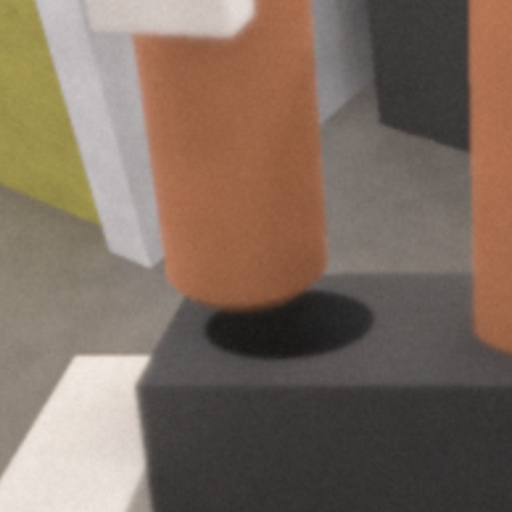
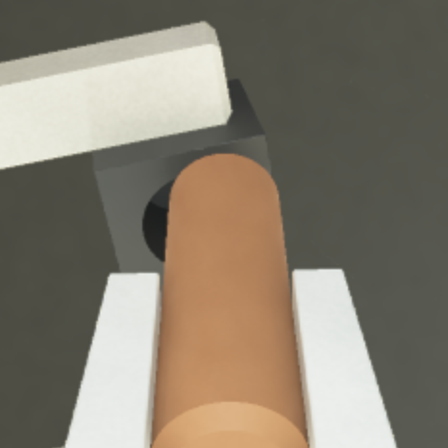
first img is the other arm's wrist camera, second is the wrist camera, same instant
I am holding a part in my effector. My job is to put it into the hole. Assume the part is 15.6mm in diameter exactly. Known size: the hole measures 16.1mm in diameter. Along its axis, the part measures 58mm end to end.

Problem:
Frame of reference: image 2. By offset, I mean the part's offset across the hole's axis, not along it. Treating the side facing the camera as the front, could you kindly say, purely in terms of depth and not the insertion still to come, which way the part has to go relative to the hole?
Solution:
Toward the back
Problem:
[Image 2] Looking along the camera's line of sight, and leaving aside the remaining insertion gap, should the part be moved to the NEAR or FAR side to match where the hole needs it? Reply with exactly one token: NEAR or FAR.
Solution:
FAR
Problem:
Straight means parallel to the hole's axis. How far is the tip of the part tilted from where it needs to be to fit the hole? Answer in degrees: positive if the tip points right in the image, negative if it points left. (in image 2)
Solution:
+8°
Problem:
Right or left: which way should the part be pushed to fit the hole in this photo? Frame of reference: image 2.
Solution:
It should be pushed to the left.
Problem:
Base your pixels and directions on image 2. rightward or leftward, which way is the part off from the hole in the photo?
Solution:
rightward
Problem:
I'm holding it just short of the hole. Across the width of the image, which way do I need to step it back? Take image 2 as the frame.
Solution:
To the left.
